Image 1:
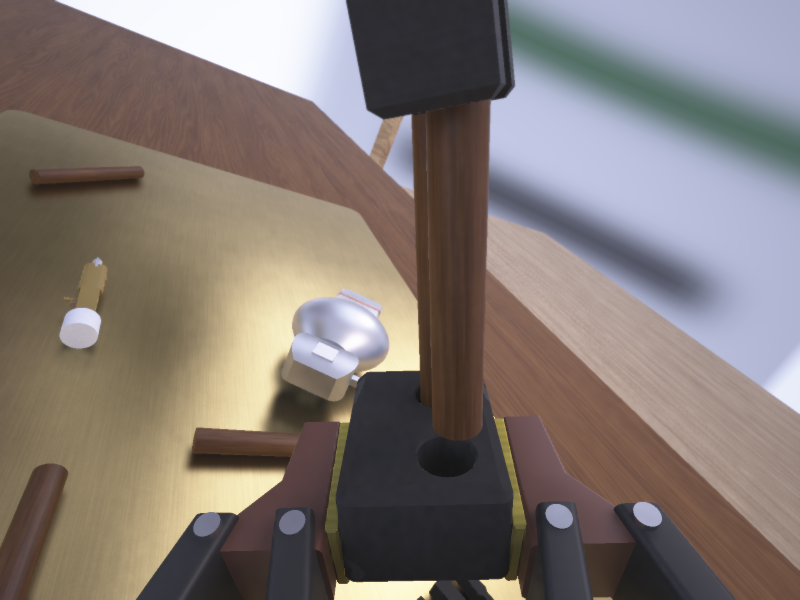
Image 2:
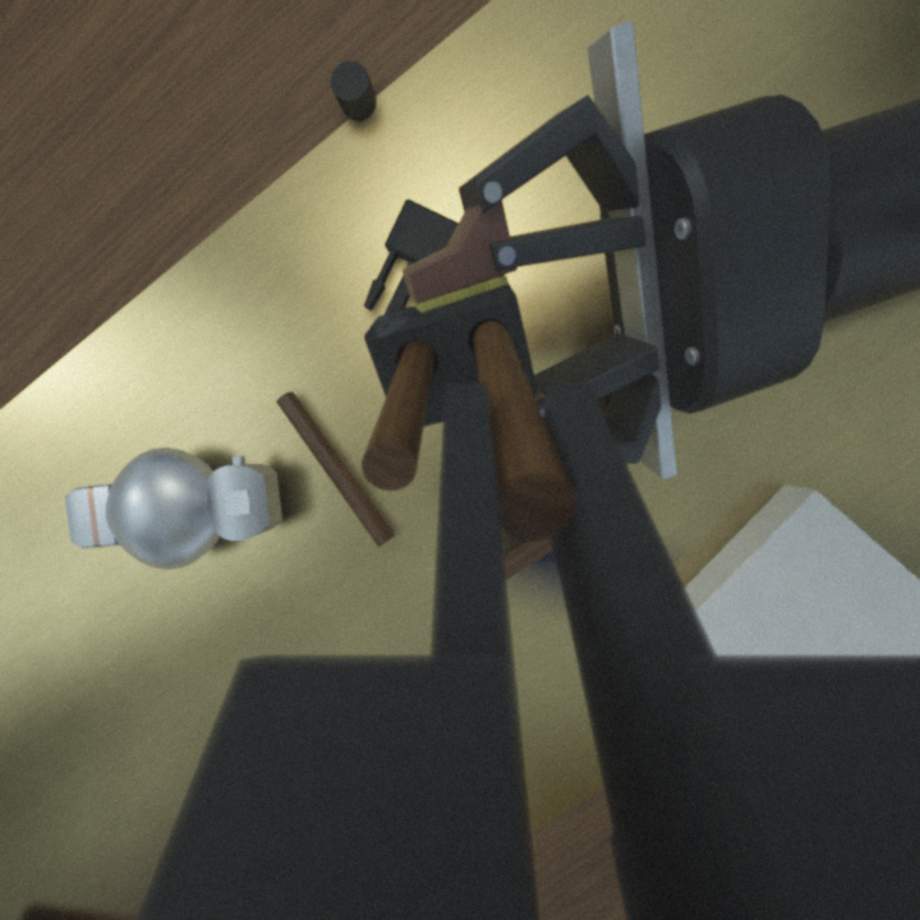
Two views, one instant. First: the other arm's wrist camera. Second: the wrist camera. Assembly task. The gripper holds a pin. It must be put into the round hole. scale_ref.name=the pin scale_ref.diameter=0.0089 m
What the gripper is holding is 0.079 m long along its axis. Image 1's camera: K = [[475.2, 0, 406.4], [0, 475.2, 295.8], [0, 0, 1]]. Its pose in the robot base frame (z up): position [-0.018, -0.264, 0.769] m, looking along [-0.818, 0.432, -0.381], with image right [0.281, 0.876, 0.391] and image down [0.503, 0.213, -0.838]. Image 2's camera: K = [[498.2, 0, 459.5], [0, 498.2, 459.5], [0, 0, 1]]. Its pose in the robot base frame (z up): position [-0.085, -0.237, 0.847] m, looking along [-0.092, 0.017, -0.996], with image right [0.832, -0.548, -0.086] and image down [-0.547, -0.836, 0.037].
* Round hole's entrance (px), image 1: [446, 454]
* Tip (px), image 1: [457, 424]
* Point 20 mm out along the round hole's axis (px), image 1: [445, 360]
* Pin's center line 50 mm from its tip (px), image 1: [457, 130]
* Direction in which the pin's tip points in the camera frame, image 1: [0.04, 0.92, 0.38]
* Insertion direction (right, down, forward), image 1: [0.04, 0.92, 0.38]
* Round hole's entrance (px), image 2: [489, 340]
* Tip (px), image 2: [491, 339]
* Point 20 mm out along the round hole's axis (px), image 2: [494, 361]
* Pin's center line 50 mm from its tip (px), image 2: [510, 412]
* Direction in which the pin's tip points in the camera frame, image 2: [-0.01, -0.45, 0.89]
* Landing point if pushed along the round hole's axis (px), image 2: [489, 333]
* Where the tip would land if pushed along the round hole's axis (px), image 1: [457, 456]
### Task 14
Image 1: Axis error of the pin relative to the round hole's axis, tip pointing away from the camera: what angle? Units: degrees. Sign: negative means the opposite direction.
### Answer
0
